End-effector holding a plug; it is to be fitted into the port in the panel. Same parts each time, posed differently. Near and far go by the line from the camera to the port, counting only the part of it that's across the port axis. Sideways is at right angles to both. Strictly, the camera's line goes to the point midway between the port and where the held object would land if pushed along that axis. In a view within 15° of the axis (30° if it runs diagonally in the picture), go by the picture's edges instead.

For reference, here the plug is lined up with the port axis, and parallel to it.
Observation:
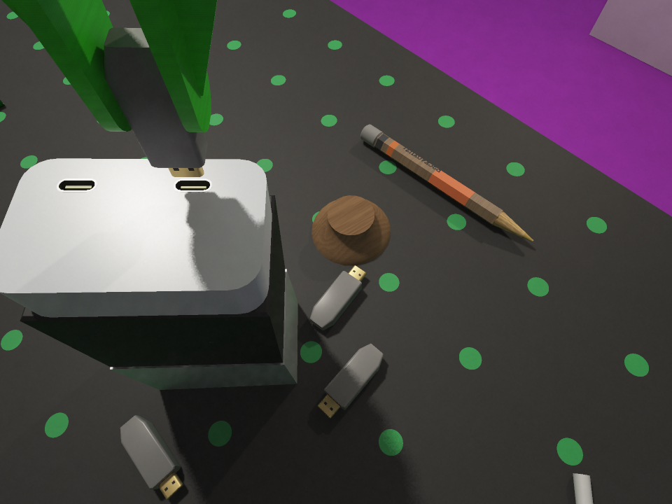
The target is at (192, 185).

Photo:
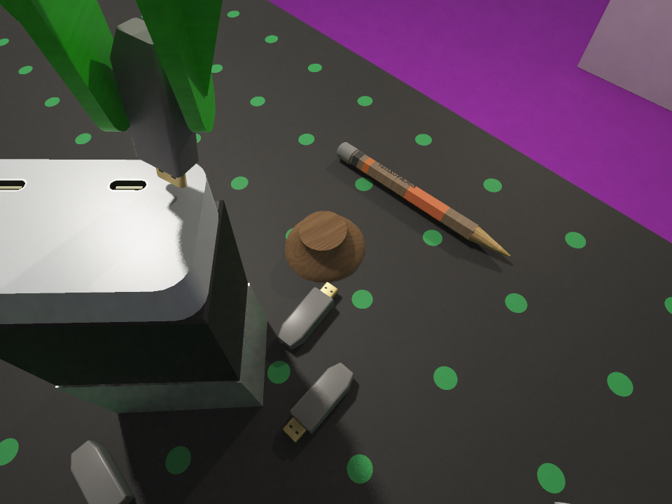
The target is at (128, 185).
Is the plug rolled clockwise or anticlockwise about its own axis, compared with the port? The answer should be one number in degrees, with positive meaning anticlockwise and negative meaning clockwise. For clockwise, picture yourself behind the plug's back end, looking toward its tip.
-28

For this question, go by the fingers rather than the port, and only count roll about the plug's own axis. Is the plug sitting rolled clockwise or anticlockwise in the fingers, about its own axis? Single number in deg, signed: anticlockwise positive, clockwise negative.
-28
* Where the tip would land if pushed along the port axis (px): (174, 186)
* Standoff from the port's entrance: 2.3 mm
